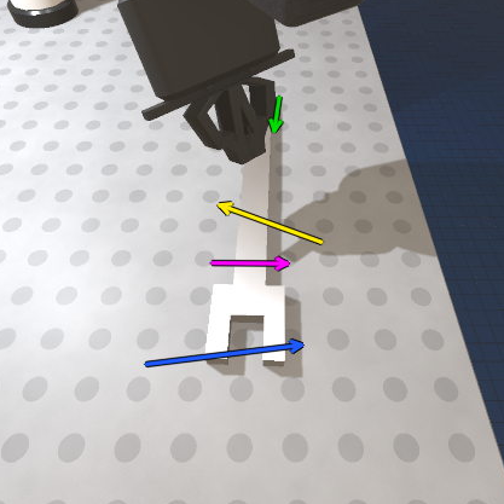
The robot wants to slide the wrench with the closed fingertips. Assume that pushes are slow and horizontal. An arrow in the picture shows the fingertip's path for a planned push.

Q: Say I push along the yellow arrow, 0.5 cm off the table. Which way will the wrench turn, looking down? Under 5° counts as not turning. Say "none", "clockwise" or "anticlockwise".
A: clockwise
